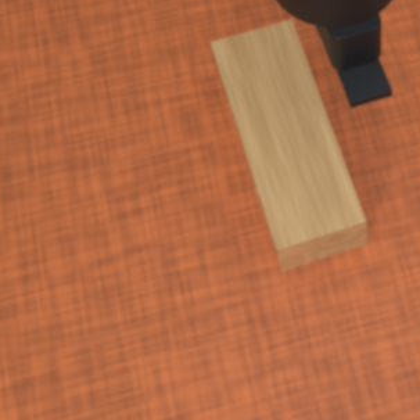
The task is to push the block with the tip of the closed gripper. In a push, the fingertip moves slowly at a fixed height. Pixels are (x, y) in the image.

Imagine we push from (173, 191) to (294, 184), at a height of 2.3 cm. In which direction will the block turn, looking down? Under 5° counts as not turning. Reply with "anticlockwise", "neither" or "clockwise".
anticlockwise

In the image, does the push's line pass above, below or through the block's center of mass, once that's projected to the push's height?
Below it

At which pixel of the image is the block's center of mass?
(287, 140)

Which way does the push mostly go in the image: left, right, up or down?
right
